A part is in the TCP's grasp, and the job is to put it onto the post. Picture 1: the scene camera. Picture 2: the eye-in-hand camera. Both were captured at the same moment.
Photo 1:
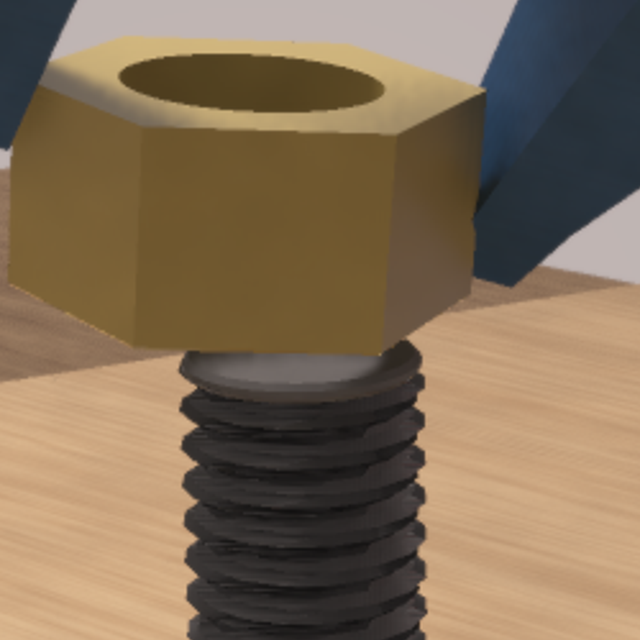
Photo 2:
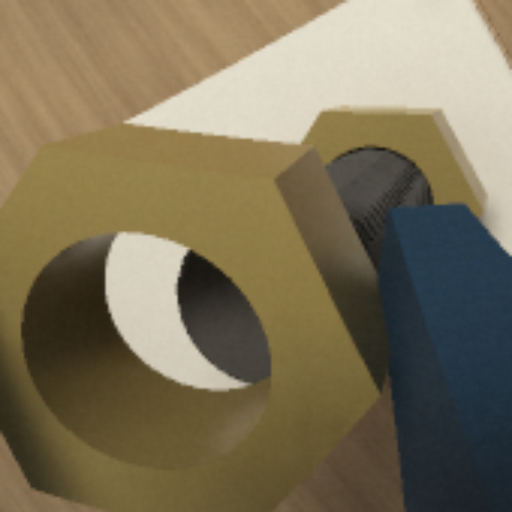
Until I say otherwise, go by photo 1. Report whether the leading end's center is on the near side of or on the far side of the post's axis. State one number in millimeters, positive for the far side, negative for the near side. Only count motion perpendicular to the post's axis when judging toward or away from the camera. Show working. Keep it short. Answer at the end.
Photo 1: leading end at (240, 291), post at (301, 351)
Photo 2: leading end at (205, 294), post at (265, 303)
Let g be the gap along the axis, d the offset away from photo 1's camera, and s the offset to the right in photo 1
s ≈ -4.7 mm
In photo 1 it looks 4.9 mm out along the axis: 0.96 g + 0.27 d = 4.9
In photo 2 it looks 3.6 mm out along the axis: 0.4 g - 0.75 d - 0.53 s = 3.6
Solving: g = 4.8 mm, d = 1.1 mm
Answer: 1.1
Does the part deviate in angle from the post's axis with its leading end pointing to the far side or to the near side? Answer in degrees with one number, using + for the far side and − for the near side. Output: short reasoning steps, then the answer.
If it were straight, the part would be seen about 76° from end-on
It's seen about 73° from end-on
Its tail end leans 76 - 73 = 3° to the near side, so its leading end points to the far side
Answer: 3
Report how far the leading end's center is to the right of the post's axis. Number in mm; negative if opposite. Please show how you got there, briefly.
Leading end at (240, 291), post at (301, 351)
Gap along the axis ≈ 4.8 mm
Pushed straight on, it lands at (242, 349)
Its miss has a component of 59.0 px left
Scale that way ≈ 12.51 px/mm
Offset = 59.0 / 12.51 = 4.7 mm
Answer: -4.7
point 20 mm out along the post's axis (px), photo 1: (296, 103)
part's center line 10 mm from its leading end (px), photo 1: (247, 169)
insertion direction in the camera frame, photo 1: [0.02, 0.96, 0.29]
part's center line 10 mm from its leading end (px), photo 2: (170, 328)
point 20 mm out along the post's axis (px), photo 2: (188, 367)
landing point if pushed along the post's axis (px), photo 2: (222, 282)
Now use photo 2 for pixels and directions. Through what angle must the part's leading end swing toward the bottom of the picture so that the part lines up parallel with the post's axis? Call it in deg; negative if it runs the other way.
3
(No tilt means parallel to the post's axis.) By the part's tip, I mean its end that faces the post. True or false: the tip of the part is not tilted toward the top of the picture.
False
